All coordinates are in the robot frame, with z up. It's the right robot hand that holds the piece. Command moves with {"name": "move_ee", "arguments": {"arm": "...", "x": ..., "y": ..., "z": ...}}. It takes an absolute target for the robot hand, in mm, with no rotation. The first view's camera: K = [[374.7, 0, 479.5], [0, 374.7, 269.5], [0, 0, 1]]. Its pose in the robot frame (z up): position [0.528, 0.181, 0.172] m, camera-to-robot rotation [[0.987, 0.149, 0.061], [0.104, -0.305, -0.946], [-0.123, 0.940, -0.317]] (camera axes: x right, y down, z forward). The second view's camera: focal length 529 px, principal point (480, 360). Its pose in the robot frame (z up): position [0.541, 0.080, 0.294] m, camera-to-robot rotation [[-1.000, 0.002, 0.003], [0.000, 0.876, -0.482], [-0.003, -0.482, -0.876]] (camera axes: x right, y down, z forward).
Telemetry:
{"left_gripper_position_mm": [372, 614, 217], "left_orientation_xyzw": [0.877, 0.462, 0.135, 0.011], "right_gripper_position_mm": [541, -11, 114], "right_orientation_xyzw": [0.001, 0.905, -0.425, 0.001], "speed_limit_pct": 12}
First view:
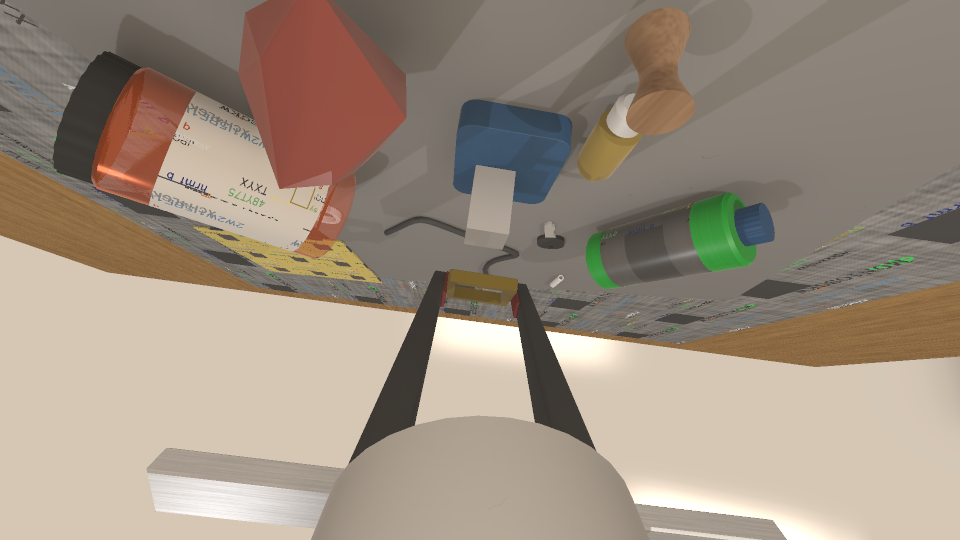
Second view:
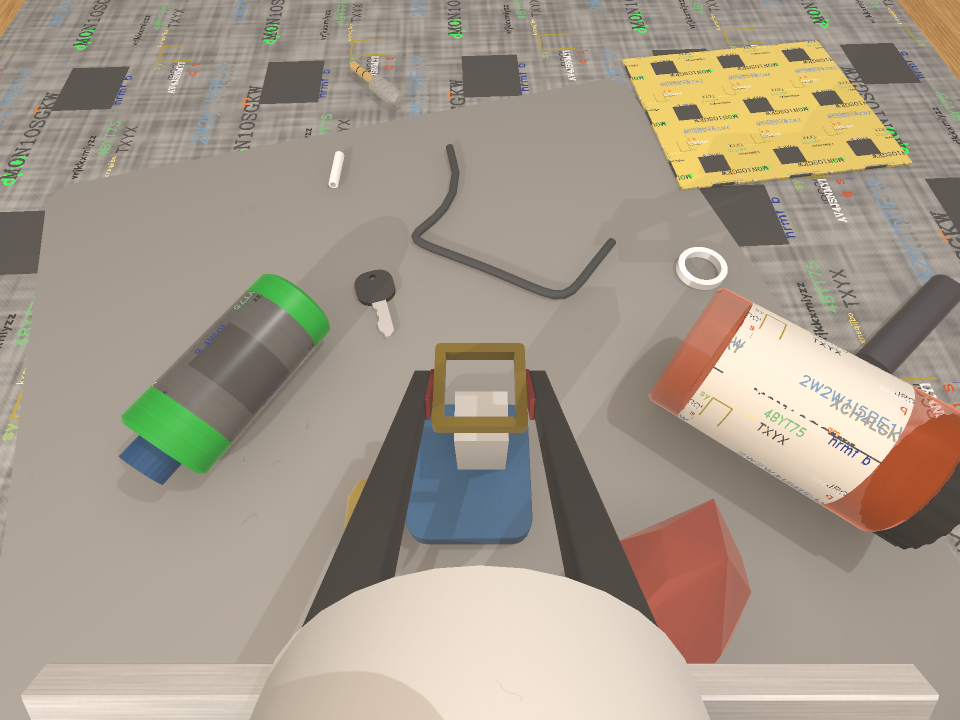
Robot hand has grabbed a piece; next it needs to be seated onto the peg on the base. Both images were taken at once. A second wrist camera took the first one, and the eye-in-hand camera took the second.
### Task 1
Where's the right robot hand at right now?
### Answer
[541, -11, 114]
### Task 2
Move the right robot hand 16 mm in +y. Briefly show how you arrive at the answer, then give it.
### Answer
Now at [541, -11, 114]
Move by [0, 16, 0]
x: 541 + 0 = 541
y: -11 + 16 = 5
z: 114 + 0 = 114
Answer: {"name": "move_ee", "arguments": {"arm": "right", "x": 541, "y": 5, "z": 114}}
